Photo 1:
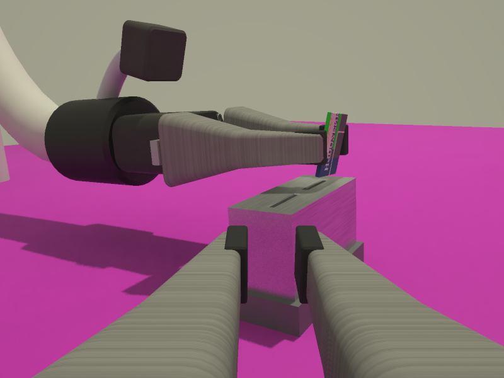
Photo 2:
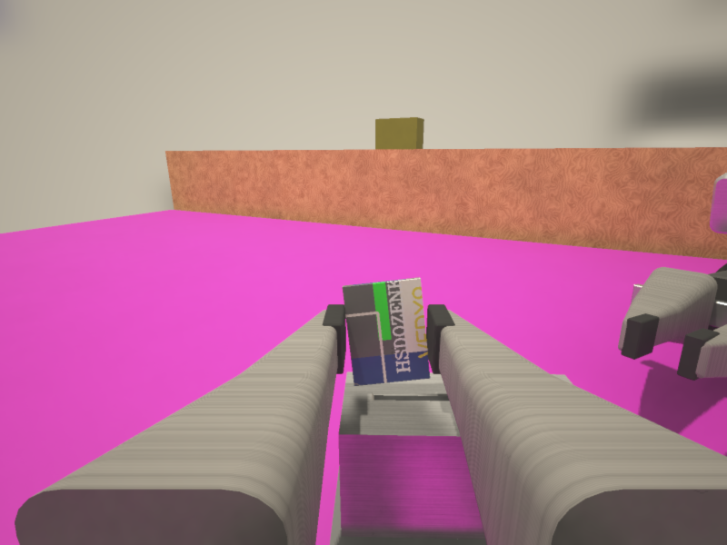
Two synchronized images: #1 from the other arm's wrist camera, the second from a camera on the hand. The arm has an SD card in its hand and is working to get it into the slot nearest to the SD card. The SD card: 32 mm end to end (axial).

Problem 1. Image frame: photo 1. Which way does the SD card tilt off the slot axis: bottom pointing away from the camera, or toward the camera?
toward

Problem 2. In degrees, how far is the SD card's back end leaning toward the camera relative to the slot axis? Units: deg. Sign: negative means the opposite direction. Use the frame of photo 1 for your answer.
-2.0

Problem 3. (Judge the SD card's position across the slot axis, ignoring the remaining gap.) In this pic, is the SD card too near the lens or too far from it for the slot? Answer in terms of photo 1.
Too far

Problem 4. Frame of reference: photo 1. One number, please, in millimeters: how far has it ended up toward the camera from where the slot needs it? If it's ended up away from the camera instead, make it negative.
-4.8 mm

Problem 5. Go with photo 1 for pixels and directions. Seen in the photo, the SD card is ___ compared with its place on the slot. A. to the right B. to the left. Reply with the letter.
A

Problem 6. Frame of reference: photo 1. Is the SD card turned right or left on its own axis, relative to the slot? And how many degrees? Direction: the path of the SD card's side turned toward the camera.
right, 1.2°

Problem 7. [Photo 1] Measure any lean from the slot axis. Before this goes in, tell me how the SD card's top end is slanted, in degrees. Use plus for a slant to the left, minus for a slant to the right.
-12.2°

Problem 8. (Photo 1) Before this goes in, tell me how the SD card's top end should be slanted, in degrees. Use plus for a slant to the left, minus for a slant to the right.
+12.2°
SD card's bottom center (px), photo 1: [325, 175]
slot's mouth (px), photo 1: [315, 184]
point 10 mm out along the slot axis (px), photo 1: [315, 165]
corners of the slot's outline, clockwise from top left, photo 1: [302, 189], [322, 179], [327, 179], [307, 189]
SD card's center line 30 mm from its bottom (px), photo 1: [337, 117]
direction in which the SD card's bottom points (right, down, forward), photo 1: [-0.16, 0.96, 0.22]
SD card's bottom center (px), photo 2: [392, 381]
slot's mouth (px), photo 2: [413, 396]
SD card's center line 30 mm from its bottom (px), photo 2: [381, 288]
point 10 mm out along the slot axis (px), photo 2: [414, 368]
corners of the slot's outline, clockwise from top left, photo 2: [373, 393], [451, 394], [453, 400], [373, 399]
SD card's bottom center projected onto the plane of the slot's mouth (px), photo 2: [391, 391]
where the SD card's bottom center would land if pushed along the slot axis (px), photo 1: [325, 182]

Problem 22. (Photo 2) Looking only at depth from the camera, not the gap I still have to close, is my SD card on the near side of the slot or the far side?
It's on the far side.

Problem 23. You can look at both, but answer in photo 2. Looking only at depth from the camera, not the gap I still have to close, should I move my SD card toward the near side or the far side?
Toward the near side.
